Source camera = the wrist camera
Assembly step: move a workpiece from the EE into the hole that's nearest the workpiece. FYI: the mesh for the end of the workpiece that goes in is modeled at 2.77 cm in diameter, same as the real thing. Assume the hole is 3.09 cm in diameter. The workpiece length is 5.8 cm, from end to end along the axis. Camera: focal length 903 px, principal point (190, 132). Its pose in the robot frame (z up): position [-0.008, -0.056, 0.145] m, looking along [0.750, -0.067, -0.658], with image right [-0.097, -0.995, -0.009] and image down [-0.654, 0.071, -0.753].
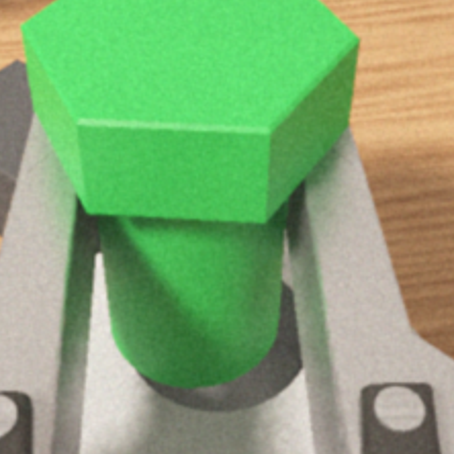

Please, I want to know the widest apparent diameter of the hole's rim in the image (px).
187 px

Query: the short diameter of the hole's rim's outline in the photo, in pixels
153 px

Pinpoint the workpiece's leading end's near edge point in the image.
(192, 385)

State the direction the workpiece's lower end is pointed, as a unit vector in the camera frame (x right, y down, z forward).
[0.02, 0.75, 0.66]

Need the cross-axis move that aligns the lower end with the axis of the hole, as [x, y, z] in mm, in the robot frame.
[-1.2, -3.8, 0.0]

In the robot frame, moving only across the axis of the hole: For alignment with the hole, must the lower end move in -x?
Yes

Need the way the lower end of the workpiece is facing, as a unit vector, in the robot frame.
[0.00, -0.01, -1.00]

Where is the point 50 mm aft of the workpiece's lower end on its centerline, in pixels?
(188, 81)

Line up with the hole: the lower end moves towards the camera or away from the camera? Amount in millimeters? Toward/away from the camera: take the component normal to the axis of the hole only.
Towards, 1 mm

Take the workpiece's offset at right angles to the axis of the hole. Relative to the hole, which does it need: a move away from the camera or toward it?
toward

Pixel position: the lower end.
(193, 320)

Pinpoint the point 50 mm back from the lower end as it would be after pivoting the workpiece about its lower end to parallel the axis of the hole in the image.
(191, 80)

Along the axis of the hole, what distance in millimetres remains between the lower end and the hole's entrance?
1 mm

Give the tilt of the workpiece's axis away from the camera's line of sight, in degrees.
37°

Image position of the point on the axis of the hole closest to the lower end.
(217, 324)

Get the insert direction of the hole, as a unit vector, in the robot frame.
[0.00, 0.00, -1.00]

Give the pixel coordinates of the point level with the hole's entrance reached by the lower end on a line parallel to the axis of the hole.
(194, 325)

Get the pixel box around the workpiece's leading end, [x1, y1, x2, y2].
[119, 263, 268, 385]

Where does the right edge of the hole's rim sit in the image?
(311, 329)

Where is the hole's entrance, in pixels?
(217, 329)
